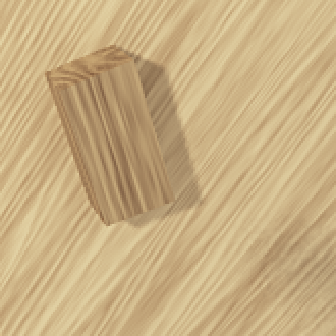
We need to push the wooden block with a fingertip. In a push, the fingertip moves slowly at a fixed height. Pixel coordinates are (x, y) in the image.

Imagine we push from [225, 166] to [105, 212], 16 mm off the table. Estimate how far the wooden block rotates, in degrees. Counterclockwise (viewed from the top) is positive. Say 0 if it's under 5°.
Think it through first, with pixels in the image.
In the image, it goes mostly left.
The center of mass is at [109, 136]. Projected to the push's height, it's at [114, 142].
The push's line passes below the center of mass.
Pushing left, below the center of mass, turns it clockwise.
Answer: -48
